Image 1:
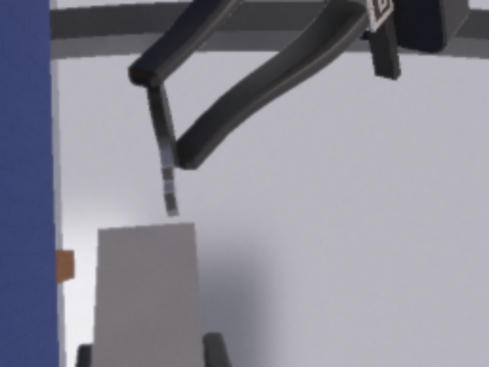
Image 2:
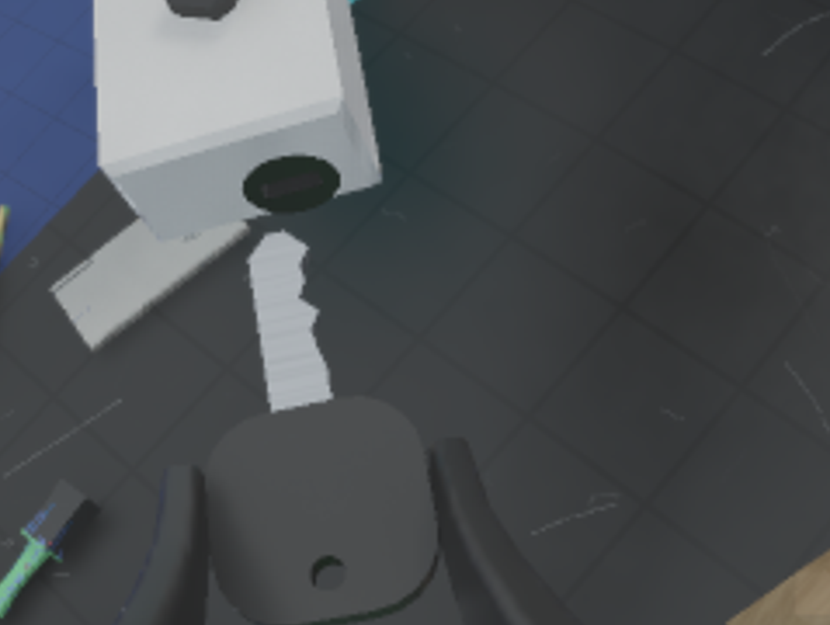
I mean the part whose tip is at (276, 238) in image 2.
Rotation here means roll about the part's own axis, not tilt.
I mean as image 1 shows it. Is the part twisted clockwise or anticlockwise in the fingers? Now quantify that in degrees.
Clockwise, 7°
